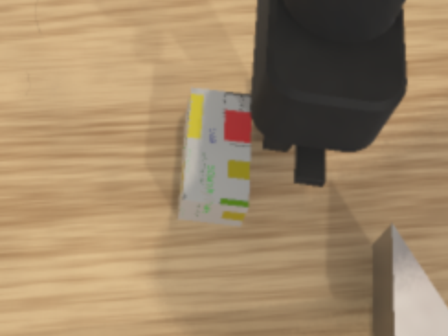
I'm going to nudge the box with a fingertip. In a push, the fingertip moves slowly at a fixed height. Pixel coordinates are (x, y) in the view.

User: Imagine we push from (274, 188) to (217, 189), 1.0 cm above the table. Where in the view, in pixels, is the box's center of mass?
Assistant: (215, 155)

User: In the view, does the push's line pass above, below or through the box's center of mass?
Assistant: Below it

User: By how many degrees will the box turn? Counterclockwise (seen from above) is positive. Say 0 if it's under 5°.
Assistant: -28
